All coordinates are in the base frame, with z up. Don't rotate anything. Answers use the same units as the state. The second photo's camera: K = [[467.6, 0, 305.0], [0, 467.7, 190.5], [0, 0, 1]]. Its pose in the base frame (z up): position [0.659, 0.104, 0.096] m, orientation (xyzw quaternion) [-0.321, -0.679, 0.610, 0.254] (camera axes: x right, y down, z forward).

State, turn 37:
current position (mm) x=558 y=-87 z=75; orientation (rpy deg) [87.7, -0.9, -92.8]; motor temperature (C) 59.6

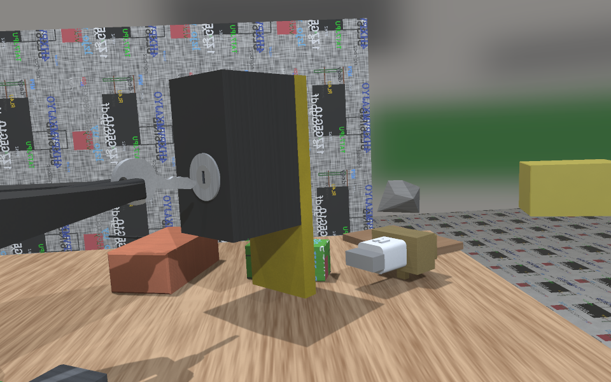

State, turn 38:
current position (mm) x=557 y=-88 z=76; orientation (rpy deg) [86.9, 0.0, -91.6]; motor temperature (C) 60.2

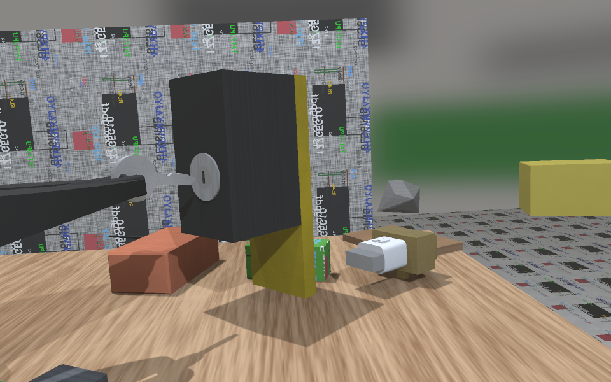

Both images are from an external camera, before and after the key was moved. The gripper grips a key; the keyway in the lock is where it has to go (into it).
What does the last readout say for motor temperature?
60.2 C
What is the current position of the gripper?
x=557 y=-88 z=76
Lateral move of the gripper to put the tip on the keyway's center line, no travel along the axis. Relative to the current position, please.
x=0 y=-1 z=0
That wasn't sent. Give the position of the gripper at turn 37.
x=558 y=-87 z=75
